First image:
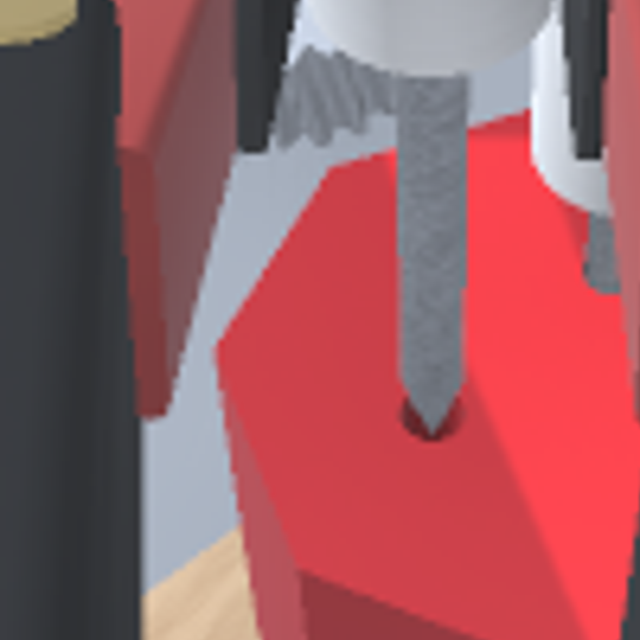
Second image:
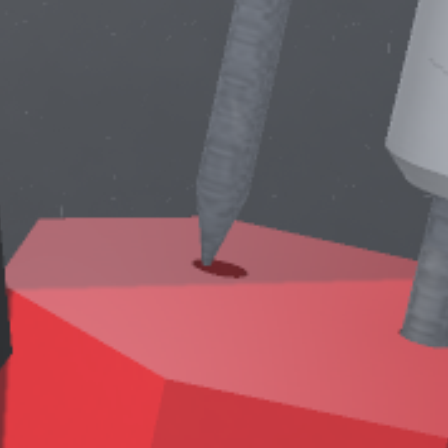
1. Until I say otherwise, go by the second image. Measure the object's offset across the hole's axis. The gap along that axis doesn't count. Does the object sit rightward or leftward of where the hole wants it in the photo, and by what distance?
Leftward, 1.1 mm
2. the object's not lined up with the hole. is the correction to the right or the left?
to the right
